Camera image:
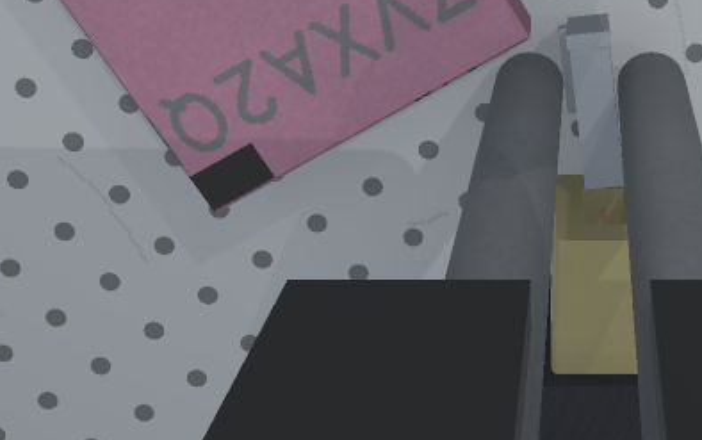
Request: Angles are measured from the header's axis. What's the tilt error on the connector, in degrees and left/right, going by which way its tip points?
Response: 8° right
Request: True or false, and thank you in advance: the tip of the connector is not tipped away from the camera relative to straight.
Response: True
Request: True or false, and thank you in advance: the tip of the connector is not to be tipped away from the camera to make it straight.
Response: False
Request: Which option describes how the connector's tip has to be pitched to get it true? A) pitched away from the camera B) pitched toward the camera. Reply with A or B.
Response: A
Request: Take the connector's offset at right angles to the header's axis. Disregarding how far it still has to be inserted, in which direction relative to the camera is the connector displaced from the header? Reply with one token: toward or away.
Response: away
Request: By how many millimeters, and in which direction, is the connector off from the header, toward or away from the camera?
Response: 4.1 mm away from the camera
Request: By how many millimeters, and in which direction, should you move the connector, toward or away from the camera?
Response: 4.1 mm toward the camera
